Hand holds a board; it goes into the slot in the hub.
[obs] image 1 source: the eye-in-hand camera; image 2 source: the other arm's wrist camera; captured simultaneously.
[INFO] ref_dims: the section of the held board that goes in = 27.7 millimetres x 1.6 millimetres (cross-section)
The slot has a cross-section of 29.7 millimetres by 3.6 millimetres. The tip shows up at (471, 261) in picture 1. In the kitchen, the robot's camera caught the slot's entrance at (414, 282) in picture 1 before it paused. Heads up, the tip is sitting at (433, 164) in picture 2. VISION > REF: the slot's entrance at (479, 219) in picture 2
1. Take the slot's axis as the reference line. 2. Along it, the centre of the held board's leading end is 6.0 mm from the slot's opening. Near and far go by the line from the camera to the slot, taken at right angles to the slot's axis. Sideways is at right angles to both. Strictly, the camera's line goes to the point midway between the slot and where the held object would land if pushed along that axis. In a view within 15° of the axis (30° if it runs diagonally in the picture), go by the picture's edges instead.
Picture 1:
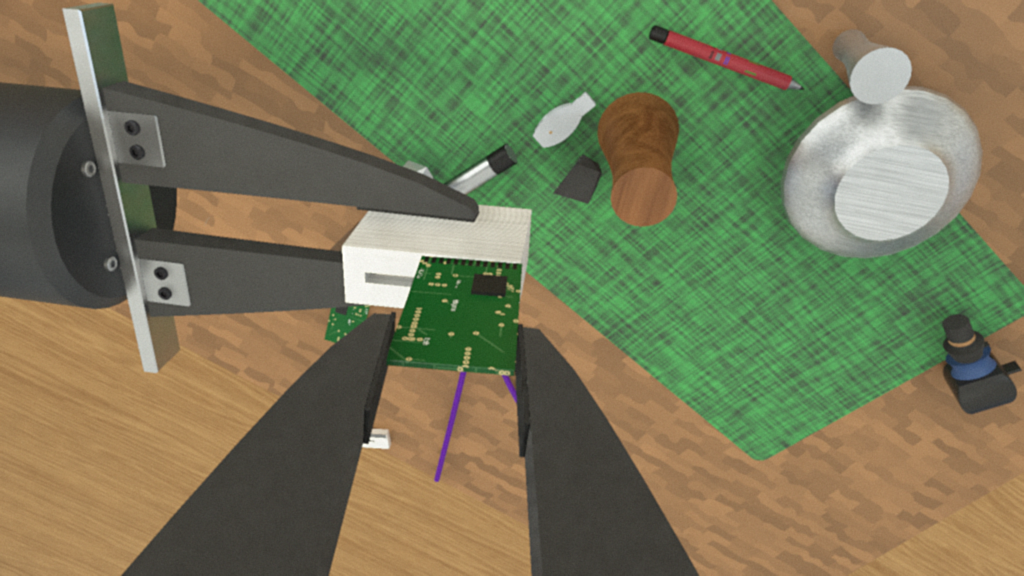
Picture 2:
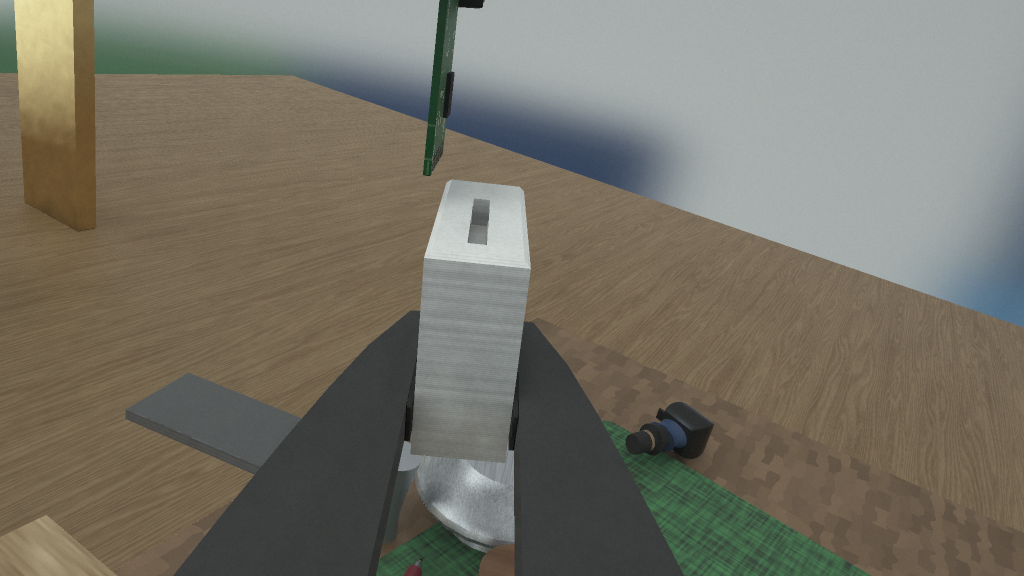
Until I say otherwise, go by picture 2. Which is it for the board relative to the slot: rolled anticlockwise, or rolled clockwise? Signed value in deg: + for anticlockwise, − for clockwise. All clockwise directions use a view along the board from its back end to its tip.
-1

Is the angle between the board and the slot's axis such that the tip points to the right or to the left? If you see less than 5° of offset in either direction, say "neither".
neither

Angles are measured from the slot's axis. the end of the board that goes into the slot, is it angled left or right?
left

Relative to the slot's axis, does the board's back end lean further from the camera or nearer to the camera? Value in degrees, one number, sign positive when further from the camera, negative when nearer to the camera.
+3

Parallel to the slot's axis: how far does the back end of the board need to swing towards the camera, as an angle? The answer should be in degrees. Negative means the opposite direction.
+3

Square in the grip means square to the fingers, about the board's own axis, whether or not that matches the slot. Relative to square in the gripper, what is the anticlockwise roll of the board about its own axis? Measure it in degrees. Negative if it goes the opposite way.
+3

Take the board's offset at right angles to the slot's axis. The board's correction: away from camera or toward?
Toward the camera.

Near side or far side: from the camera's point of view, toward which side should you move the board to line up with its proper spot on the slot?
Near side
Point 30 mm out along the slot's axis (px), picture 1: (388, 335)
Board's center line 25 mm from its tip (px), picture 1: (462, 308)
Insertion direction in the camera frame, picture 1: [0.11, -0.47, 0.88]
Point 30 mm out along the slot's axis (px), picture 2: (495, 64)
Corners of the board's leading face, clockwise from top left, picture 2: (436, 153), (442, 154), (430, 176), (422, 175)
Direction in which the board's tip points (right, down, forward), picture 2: [-0.13, 0.93, 0.34]
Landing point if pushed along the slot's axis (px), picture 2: (431, 190)
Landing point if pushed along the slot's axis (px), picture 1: (475, 252)
